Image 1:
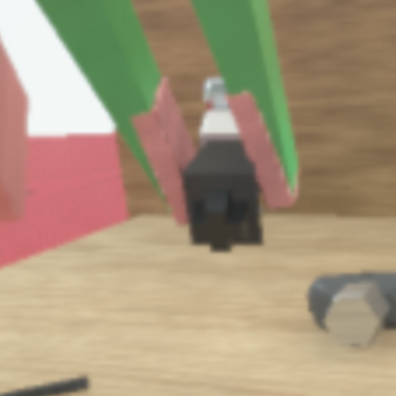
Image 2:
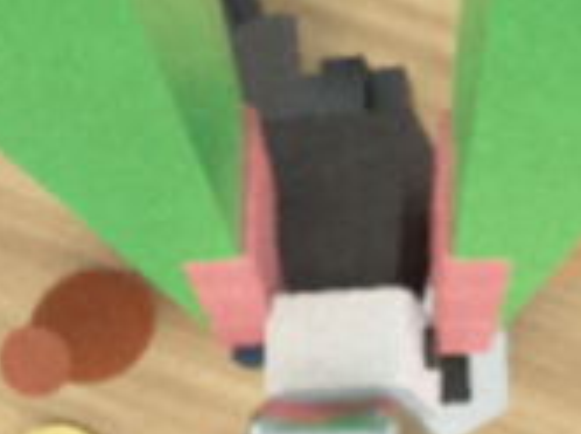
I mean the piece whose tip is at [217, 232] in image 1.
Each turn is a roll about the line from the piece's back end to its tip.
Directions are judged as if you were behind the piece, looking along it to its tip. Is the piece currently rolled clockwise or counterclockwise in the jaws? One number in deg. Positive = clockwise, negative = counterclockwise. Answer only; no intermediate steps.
-12.4
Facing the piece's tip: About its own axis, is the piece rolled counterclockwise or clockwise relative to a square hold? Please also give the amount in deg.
clockwise, 12.4 degrees
